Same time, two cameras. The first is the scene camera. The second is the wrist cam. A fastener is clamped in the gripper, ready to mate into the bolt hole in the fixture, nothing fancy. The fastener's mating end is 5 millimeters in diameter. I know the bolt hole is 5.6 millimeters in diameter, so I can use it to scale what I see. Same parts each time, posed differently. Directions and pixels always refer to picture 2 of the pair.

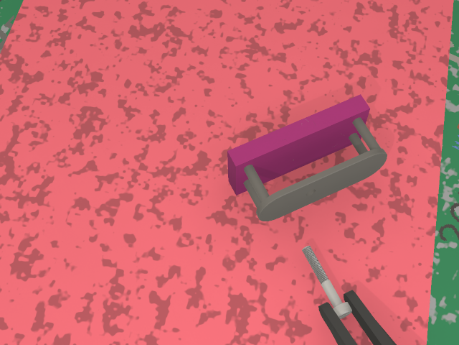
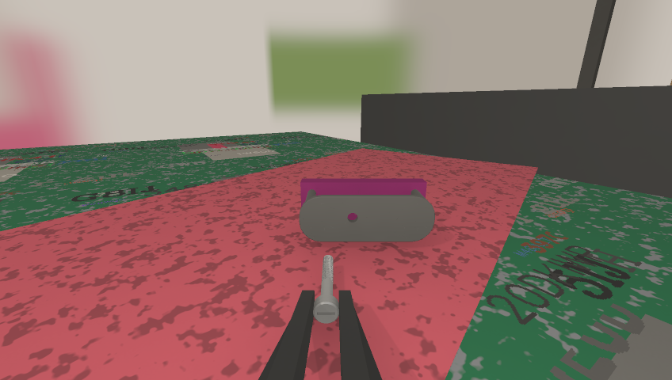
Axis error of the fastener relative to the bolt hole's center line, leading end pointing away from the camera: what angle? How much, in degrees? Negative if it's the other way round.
0

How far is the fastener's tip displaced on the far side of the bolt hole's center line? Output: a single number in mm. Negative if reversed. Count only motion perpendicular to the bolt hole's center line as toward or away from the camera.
12
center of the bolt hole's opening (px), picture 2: (352,217)

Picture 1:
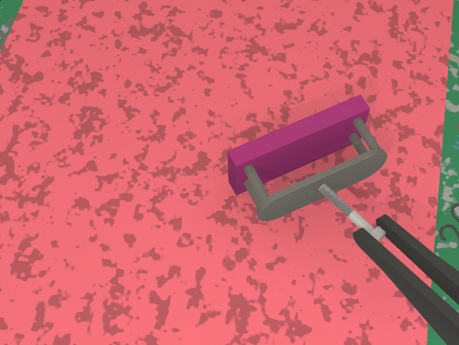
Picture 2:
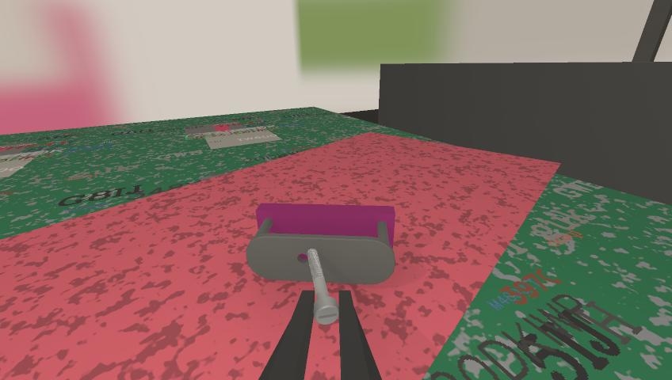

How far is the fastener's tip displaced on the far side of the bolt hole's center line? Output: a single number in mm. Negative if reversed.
-6
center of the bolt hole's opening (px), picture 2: (302,258)

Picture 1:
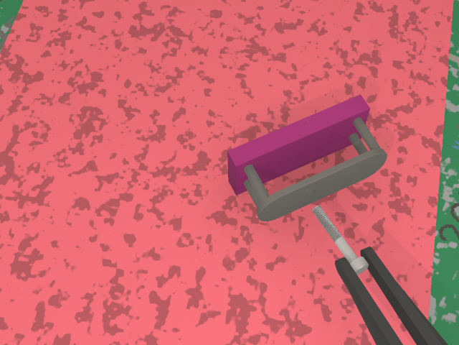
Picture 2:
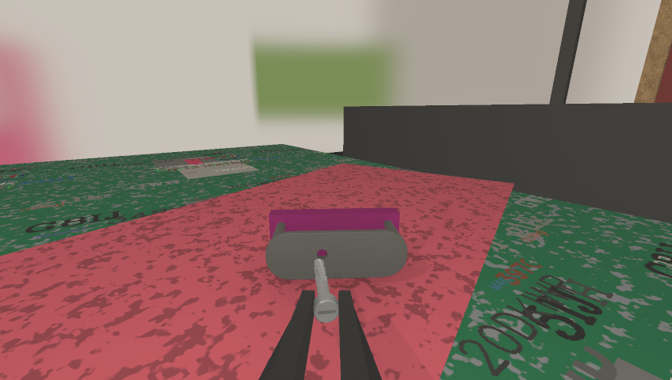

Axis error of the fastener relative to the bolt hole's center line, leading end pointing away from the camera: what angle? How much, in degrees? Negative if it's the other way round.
3

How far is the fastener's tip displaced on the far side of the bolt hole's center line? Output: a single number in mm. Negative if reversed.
0
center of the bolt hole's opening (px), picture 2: (322,254)

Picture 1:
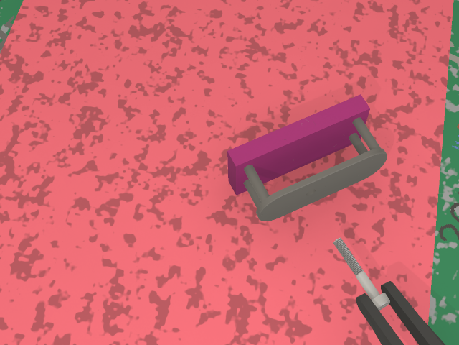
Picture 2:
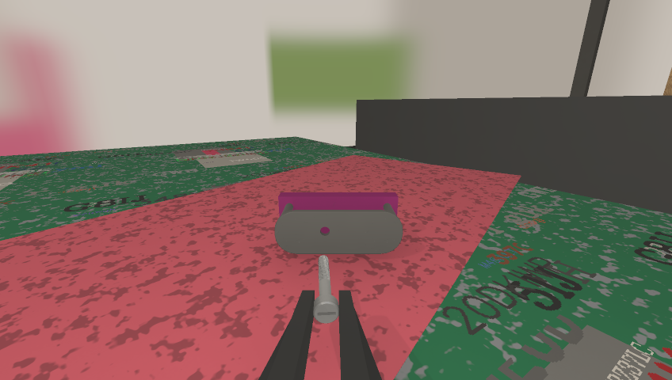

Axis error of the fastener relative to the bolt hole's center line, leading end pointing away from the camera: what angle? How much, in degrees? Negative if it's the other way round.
0

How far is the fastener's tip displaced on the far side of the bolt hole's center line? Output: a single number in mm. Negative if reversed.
2
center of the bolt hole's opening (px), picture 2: (324,231)

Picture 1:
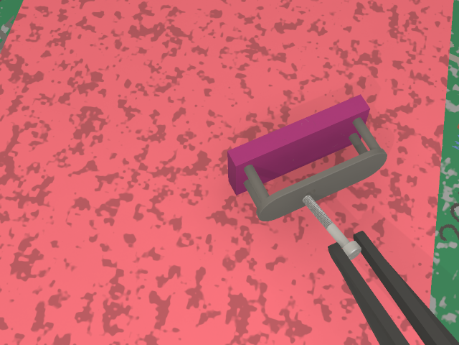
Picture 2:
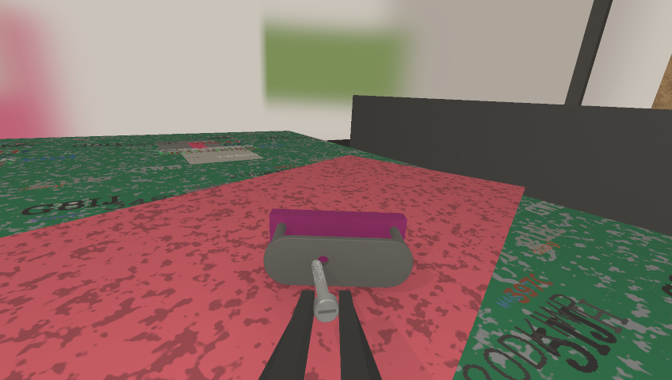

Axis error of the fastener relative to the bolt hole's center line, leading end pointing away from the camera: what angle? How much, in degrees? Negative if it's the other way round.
7

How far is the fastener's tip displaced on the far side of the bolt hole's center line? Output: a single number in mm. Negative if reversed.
1
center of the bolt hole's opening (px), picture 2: (323,261)

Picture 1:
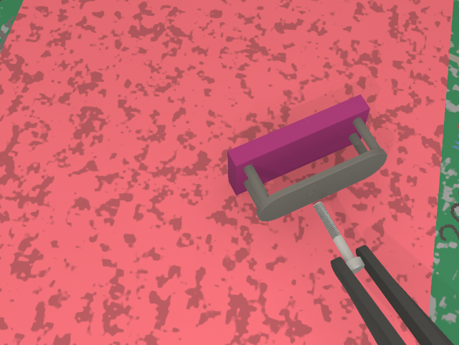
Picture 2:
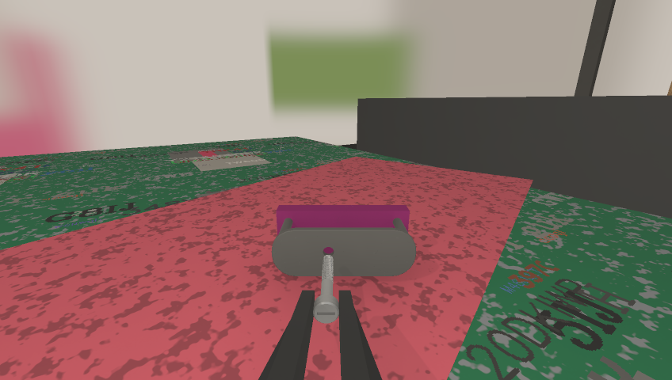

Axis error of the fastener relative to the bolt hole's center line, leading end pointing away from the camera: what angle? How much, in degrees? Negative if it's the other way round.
0

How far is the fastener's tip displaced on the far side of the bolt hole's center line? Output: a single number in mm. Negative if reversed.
0
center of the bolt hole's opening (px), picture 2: (328,251)
